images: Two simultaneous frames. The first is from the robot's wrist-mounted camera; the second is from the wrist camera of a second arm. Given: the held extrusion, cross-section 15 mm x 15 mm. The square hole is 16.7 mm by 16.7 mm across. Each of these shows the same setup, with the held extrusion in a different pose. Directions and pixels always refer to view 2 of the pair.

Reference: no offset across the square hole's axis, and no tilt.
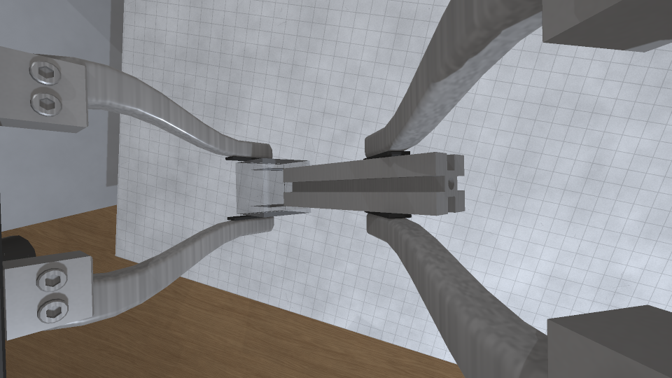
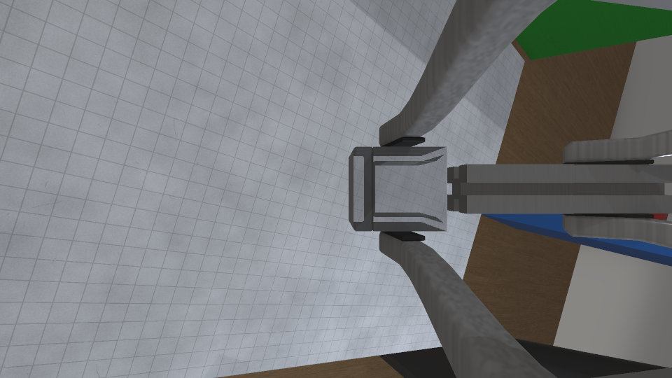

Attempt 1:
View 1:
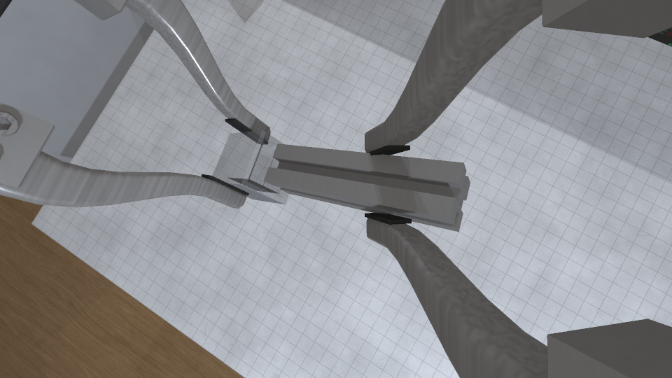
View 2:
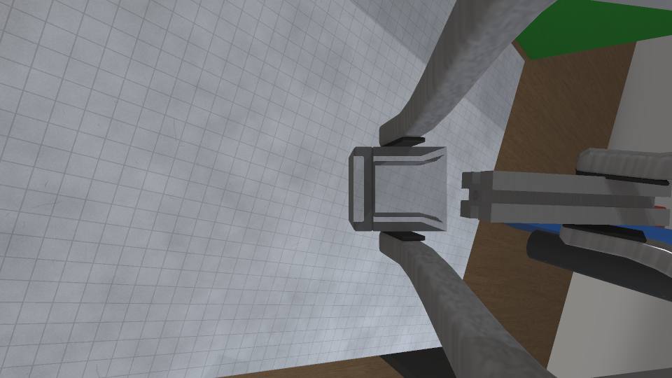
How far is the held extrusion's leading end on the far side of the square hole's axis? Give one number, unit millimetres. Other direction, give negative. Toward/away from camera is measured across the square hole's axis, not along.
-4
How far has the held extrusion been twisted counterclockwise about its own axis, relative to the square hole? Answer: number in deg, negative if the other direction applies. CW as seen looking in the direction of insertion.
1
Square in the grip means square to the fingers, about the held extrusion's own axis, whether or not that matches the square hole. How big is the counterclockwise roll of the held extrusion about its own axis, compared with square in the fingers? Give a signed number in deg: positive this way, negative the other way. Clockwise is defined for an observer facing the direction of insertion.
-20
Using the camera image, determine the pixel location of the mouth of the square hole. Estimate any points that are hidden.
(432, 189)

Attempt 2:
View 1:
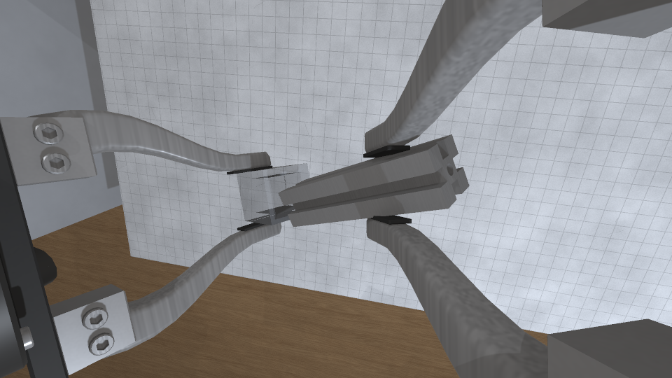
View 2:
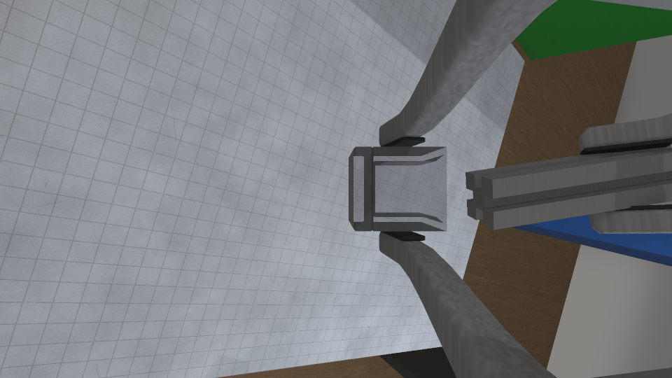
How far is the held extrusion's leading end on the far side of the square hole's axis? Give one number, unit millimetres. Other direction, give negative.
-5
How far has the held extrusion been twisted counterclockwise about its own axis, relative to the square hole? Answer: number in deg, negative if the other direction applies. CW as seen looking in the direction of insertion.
12
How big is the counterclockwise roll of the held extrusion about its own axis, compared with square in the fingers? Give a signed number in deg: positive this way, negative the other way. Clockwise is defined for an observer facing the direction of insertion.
21
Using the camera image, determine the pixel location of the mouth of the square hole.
(432, 189)
